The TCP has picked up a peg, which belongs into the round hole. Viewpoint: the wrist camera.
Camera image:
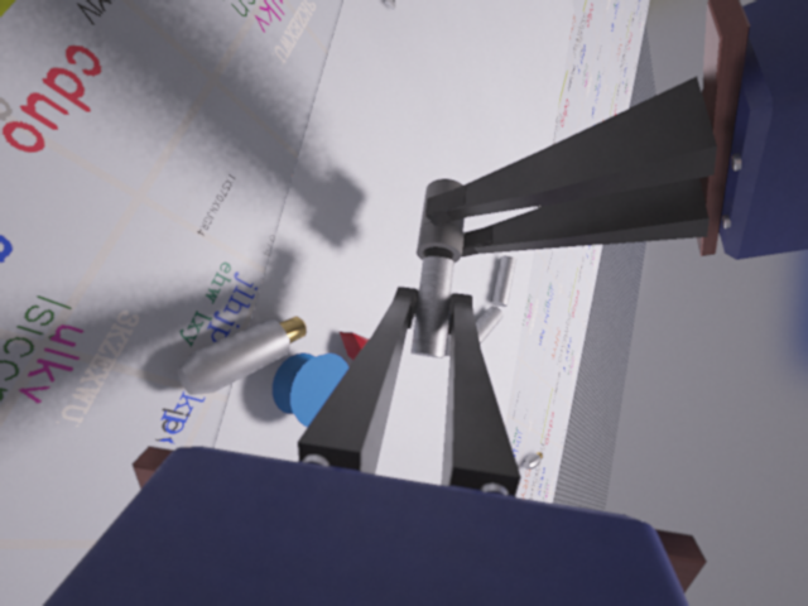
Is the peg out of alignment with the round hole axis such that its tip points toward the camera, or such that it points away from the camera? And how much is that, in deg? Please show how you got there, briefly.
Tip at (438, 262)
30 mm back along its center line: (430, 326)
If it were straight, that would be at (430, 323)
The difference has a component of 4.0 px away from the camera
At about 0.75 px/mm, that's 4.0 / 0.75 = 5.3 mm
Its tail end leans asin(5.3 / 30) = 10° that way, so its tip points toward the camera
=> Toward, 10°
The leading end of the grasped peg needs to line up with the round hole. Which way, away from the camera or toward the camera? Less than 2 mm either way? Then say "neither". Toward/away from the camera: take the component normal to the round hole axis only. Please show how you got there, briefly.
Tip at (438, 262), round hole at (438, 254)
Gap along the axis ≈ 10.7 mm
Pushed straight in, it lands at (440, 242)
Its miss has a component of 12.7 px toward the camera
Scale that way ≈ 1.05 px/mm
Offset = 12.7 / 1.05 = 12.1 mm
=> Away
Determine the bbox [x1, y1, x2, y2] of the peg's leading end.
[422, 256, 454, 267]
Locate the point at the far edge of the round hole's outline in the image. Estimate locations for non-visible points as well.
(437, 262)
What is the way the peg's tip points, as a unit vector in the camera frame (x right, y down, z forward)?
[0.13, -0.97, 0.20]
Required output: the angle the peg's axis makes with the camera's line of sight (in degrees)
72°
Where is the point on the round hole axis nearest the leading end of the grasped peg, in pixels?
(435, 273)
